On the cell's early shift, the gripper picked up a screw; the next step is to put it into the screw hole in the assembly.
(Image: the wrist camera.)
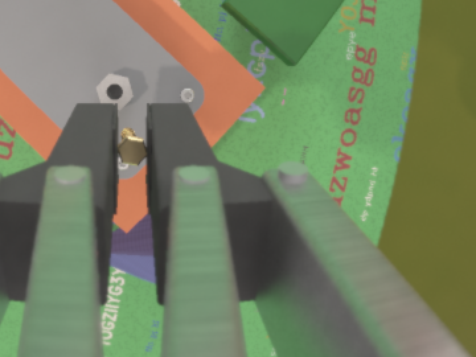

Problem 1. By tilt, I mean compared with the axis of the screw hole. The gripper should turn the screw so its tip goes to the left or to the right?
So the tip goes to the right.
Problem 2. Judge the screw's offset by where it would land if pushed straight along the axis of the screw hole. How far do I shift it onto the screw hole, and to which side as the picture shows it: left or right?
4 mm to the left
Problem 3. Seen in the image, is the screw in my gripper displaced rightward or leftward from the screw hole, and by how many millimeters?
Rightward, 4 mm
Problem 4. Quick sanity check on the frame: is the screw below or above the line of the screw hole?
Below
